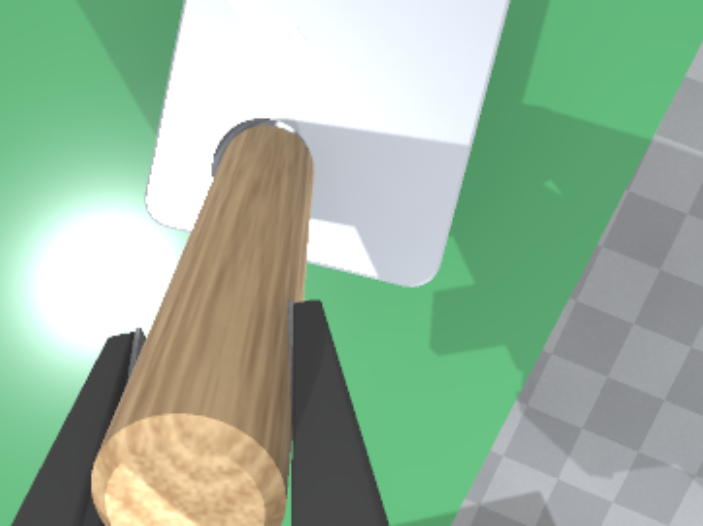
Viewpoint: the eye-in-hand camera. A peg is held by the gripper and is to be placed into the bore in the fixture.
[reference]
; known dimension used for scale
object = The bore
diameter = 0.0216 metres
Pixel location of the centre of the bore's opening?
(261, 169)
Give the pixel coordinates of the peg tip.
(268, 167)
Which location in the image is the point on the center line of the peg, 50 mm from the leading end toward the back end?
(242, 273)
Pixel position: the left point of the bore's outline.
(211, 169)
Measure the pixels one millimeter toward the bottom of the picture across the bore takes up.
4.8
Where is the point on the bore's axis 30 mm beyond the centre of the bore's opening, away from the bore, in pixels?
(238, 178)
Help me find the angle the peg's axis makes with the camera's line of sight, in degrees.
19 degrees
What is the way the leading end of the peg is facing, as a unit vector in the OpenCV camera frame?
[0.09, -0.39, 0.92]
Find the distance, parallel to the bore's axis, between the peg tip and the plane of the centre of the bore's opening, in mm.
Can't tell exactly when looking along the axis: about 0 to 9 mm. A side view would help.
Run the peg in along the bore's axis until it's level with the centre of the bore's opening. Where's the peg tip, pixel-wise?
(269, 167)
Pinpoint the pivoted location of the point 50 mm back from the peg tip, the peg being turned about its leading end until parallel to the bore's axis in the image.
(223, 184)
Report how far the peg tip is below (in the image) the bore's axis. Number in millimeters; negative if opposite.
-1
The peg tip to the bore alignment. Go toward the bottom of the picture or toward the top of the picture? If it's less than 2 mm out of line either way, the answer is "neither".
neither
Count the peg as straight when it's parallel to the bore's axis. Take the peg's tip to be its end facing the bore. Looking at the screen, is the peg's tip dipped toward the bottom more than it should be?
No
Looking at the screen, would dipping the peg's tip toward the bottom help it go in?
Yes
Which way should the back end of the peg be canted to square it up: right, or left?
It should be canted left.
